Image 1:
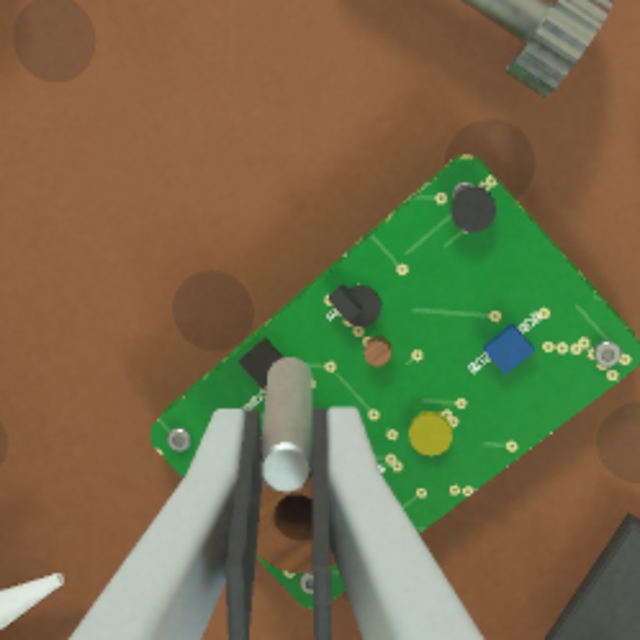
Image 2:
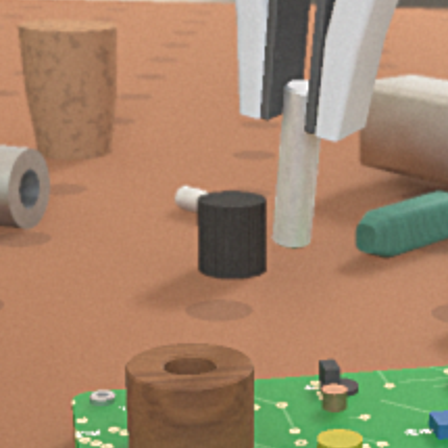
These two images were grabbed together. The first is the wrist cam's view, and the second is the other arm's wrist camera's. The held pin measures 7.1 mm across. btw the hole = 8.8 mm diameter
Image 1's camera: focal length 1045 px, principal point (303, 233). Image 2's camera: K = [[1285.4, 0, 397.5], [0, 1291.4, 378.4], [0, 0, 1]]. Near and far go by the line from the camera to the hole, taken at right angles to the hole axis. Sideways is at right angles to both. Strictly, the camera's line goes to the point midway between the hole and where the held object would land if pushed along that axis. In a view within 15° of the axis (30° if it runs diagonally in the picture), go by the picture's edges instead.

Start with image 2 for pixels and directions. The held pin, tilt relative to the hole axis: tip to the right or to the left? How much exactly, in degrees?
left, 4 degrees
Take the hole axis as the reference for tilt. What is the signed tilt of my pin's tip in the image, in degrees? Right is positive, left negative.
-4°
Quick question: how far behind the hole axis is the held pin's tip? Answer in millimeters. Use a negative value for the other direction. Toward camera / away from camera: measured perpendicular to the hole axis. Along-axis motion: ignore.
25.5
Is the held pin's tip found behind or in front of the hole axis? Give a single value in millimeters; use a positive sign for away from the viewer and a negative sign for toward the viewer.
25.5
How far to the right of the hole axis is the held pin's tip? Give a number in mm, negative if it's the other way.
17.9
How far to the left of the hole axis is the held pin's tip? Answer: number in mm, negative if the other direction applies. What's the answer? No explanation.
-17.9
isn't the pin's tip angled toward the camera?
no
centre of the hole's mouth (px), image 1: (297, 518)
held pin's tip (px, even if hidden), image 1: (290, 376)
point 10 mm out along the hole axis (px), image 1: (288, 546)
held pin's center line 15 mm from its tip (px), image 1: (288, 420)
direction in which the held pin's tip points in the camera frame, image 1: [0.01, -0.28, 0.96]
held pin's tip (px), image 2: (291, 241)
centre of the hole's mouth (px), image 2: (189, 364)
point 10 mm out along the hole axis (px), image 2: (188, 307)
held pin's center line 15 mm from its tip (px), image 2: (298, 164)
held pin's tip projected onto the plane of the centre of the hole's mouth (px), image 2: (290, 314)
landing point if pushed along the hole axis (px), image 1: (303, 349)
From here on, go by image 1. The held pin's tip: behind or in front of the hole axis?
in front
